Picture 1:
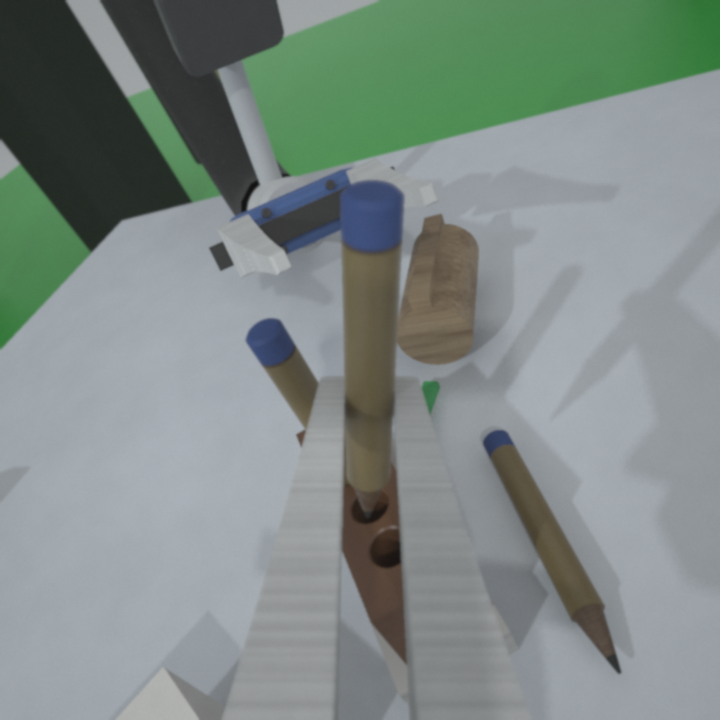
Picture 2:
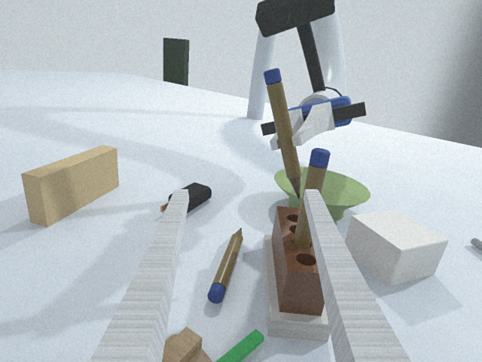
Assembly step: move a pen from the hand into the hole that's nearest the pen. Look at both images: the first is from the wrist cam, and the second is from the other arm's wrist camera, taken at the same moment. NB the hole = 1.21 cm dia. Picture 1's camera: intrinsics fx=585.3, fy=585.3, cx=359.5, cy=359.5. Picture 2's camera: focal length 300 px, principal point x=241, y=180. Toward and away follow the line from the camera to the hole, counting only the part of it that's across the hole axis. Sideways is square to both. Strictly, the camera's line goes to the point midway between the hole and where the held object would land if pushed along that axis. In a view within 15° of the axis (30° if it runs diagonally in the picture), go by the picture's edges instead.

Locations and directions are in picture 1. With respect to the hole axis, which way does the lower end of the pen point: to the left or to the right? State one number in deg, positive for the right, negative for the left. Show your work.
Lower end at x=367, y=516
50 mm back along its center line: x=369, y=375
If it were straight, that would be at x=283, y=391
The difference has a component of 79.2 px to the right
At about 4.73 px/mm, that's 79.2 / 4.73 = 16.7 mm
Its back end leans asin(16.7 / 50) = 20° that way, so its lower end points to the left
Answer: -20
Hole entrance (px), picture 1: x=389, y=546
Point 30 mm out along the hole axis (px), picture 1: x=349, y=487
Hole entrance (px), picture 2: x=294, y=217
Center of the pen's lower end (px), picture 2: x=299, y=198
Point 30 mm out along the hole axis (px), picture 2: x=302, y=181
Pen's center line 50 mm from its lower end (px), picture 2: x=284, y=131
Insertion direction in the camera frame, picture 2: [-0.10, 0.92, 0.38]
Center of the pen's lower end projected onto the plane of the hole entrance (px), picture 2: x=295, y=218
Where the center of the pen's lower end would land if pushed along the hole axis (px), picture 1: x=388, y=547
